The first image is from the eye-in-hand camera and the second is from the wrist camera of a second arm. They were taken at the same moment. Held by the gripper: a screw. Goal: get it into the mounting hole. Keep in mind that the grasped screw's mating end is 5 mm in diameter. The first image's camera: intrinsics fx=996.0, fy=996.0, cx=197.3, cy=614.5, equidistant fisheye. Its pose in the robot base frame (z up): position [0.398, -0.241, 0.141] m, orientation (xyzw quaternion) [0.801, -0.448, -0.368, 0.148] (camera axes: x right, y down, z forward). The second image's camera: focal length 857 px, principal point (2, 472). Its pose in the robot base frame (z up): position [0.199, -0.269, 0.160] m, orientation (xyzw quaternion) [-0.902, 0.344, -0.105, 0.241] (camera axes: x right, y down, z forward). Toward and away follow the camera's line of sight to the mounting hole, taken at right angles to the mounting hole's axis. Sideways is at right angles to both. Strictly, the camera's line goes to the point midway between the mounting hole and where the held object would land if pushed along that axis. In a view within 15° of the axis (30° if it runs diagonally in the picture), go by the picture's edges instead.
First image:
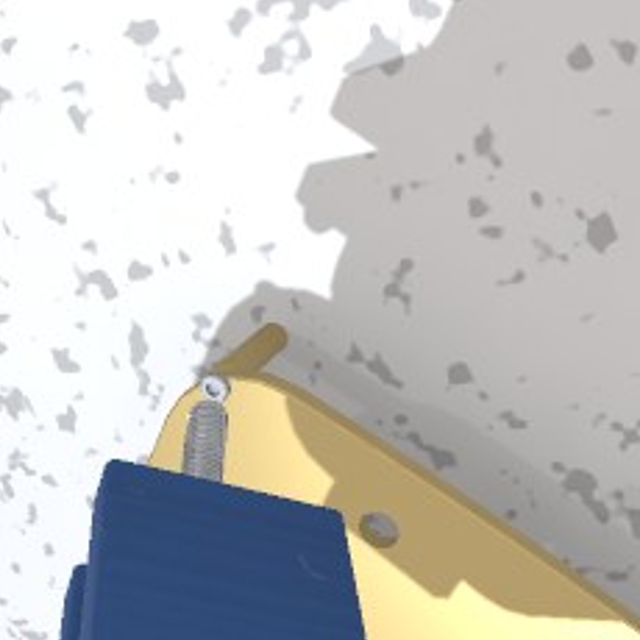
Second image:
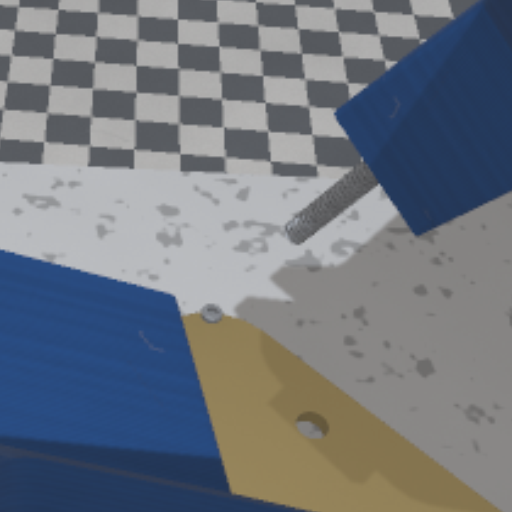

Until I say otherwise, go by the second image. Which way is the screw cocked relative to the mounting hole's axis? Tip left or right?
Left
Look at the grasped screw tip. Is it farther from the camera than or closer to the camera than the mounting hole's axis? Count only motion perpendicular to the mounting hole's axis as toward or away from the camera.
Farther
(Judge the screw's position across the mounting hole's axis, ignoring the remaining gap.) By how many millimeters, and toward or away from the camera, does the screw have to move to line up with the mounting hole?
23 mm toward the camera.
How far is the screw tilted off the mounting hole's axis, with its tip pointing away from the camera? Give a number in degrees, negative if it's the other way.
2
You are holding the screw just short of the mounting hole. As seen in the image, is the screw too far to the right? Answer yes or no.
No
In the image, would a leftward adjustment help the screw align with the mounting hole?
No
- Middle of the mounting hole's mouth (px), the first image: (378, 530)
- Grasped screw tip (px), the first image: (208, 415)
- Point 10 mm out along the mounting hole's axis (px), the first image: (356, 566)
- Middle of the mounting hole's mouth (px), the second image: (312, 425)
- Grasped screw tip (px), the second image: (293, 233)
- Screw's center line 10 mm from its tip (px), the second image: (329, 205)
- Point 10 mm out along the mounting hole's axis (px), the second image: (330, 395)
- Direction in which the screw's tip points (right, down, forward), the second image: [-0.35, 0.27, 0.90]
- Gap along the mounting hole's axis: 21 mm
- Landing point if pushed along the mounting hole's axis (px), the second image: (262, 307)
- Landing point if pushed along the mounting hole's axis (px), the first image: (275, 354)
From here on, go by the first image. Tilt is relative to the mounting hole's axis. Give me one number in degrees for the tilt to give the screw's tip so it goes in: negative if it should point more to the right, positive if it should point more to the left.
-22°
